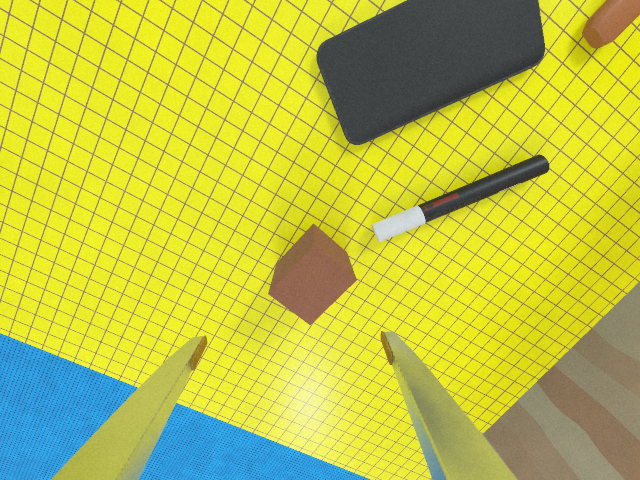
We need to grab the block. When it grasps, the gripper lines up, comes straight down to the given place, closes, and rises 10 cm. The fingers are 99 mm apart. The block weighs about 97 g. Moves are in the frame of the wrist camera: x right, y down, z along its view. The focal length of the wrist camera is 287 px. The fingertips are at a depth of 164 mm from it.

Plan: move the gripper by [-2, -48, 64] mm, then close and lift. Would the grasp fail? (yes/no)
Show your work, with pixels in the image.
Open fingertips: [236, 250] and [360, 248]
Their height above the table: 21 mm
Way in: clear.
The fingers overlap it by 34 mm from their tips.
They meet a corner or a slope.
That's too steep for friction to hold.
Answer: yes

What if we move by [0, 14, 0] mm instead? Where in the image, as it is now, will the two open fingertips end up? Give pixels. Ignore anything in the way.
[207, 364] and [380, 359]

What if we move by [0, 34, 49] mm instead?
[233, 362] and [366, 358]
